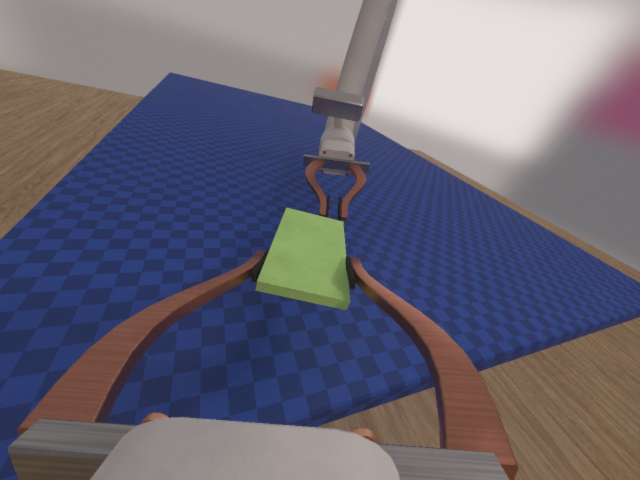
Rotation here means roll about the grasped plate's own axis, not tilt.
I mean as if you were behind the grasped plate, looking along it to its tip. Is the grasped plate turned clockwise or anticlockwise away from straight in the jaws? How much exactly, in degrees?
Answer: 11.1° clockwise
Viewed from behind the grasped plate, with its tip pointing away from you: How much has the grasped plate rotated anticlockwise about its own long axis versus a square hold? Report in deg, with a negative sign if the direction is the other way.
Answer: -11.1
